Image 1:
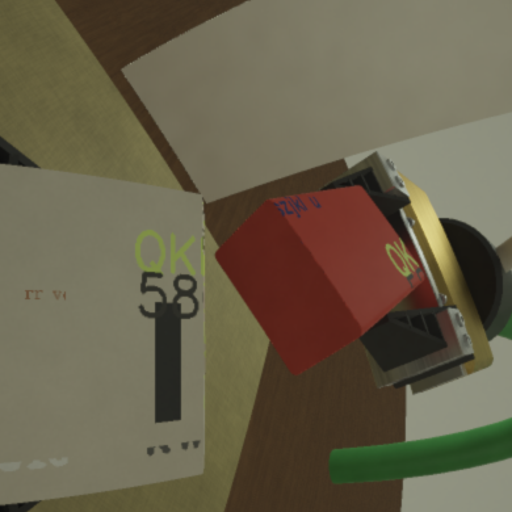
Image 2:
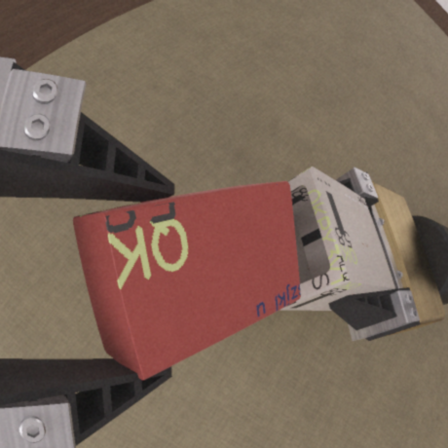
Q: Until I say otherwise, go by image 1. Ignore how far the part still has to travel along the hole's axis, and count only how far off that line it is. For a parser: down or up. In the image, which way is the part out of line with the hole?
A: up
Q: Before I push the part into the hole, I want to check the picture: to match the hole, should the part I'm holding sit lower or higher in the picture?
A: lower
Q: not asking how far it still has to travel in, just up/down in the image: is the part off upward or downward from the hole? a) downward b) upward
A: b
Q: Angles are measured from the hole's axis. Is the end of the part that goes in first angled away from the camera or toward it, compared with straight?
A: toward
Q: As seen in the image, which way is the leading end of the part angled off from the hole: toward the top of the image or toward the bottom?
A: bottom
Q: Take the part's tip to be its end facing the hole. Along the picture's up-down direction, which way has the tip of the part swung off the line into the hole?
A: Downward
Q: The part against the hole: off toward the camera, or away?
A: toward the camera
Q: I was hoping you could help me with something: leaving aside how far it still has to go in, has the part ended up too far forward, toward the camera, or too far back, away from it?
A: forward
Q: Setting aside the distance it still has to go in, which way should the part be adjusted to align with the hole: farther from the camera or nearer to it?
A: Farther
